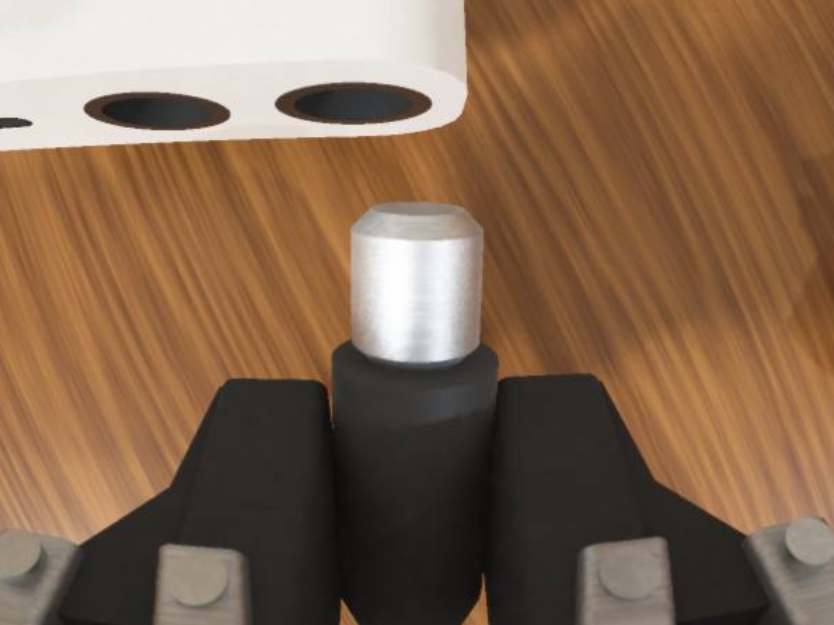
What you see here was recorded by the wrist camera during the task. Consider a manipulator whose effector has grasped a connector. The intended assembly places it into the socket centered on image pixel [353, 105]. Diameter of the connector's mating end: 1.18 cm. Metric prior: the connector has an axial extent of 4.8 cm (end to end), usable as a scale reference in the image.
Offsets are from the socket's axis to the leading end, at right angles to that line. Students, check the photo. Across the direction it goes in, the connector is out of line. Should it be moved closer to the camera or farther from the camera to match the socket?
Farther

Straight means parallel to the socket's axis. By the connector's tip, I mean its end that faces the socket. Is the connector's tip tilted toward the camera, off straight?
Yes.

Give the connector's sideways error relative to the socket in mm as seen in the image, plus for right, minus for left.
+6 mm

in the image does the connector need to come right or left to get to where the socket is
left
